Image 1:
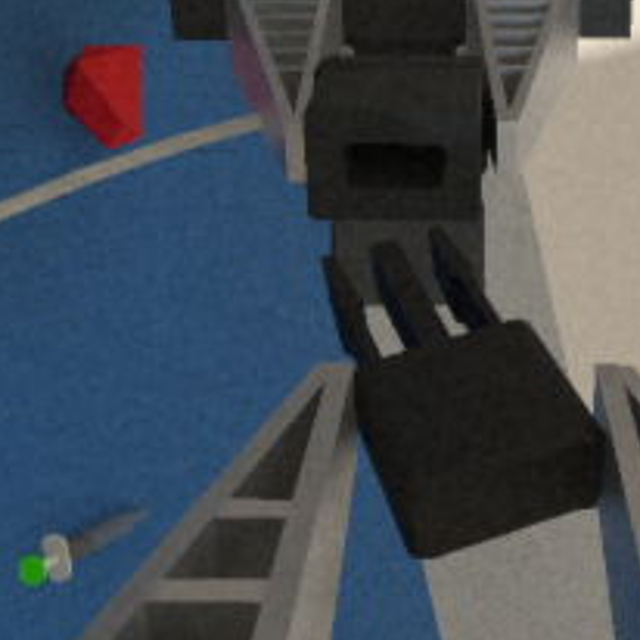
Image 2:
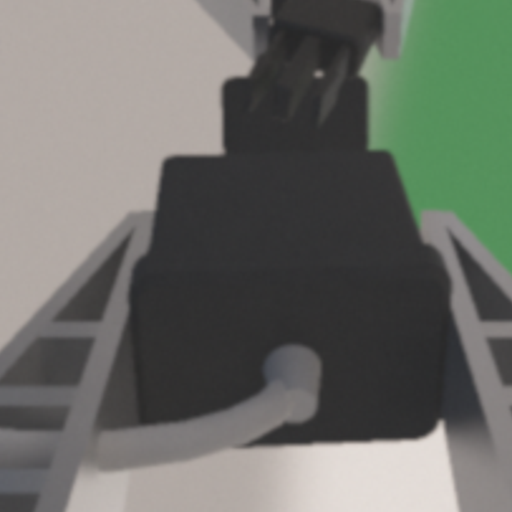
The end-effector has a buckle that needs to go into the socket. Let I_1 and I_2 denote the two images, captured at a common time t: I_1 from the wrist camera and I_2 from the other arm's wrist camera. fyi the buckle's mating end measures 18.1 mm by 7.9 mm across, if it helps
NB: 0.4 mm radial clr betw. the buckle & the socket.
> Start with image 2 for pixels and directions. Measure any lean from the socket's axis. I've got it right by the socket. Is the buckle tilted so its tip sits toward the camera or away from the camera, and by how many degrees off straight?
Tip away from the camera, 5°
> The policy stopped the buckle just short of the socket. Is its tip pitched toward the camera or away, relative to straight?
Its tip is pitched away from the camera.
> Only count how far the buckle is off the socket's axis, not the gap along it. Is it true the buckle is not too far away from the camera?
No
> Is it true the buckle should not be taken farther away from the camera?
Yes
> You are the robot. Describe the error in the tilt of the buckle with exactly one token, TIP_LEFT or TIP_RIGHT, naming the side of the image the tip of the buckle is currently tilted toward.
TIP_LEFT
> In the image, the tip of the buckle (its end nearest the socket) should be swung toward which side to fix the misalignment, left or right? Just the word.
right
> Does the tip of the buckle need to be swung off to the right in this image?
Yes.
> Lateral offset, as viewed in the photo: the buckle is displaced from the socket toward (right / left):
Right
